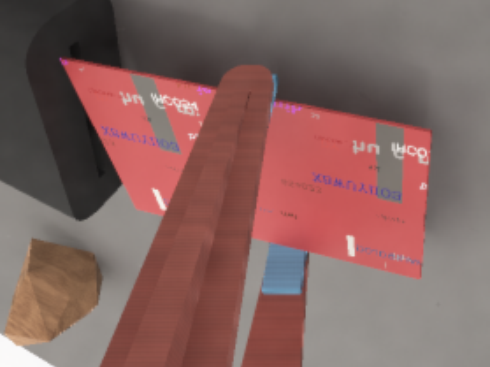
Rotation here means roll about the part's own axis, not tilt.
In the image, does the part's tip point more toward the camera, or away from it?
Away
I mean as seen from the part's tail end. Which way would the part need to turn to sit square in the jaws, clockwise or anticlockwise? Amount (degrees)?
Anticlockwise, 4 deg
